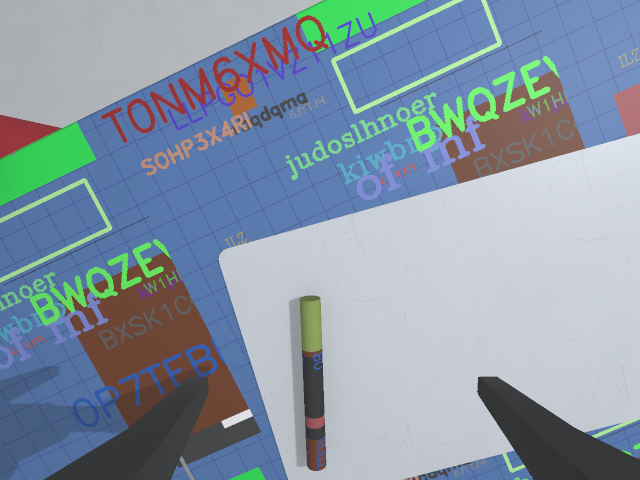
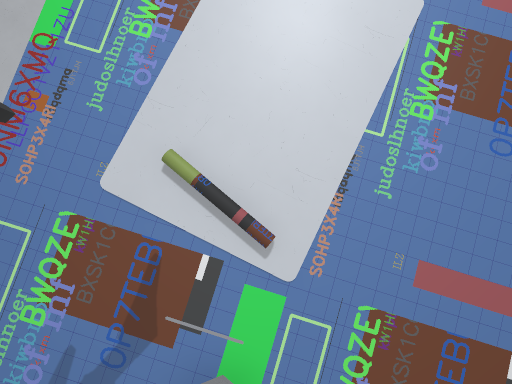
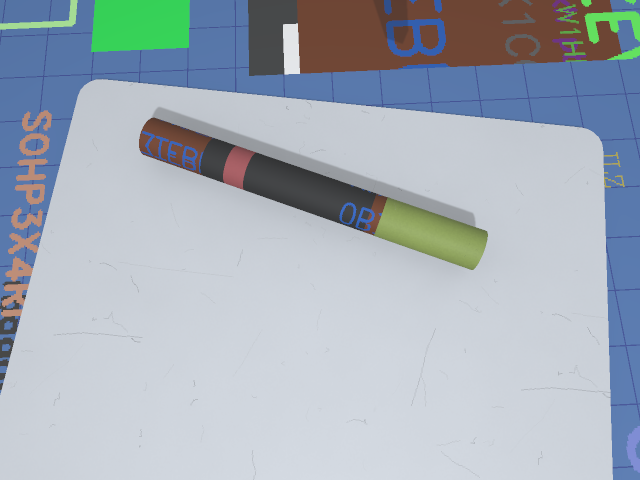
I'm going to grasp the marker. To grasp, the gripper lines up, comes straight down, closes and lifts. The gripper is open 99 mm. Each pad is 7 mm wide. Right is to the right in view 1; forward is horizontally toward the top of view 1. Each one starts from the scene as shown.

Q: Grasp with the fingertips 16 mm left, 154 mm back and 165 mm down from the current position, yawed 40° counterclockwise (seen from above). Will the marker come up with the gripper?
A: No

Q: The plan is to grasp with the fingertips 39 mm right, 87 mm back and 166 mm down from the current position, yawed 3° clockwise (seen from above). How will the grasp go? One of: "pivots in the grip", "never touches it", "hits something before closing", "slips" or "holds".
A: hits something before closing

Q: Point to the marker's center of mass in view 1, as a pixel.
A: [313, 383]

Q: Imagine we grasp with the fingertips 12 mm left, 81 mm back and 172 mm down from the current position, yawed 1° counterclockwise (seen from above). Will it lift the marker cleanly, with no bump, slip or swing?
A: Yes

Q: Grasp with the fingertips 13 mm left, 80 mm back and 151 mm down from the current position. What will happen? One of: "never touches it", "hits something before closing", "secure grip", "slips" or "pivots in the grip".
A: never touches it

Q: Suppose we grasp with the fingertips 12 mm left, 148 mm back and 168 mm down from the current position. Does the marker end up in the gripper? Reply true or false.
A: true

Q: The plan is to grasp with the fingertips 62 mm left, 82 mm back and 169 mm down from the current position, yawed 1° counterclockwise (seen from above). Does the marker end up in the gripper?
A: No.

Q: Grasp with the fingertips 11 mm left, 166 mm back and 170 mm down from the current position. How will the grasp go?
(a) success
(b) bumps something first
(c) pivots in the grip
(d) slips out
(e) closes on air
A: e

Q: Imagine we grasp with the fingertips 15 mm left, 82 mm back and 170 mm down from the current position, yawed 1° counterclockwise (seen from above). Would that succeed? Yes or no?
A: Yes

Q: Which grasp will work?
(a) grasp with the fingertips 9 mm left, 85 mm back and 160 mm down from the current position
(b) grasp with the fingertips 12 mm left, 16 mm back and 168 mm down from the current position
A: (b)
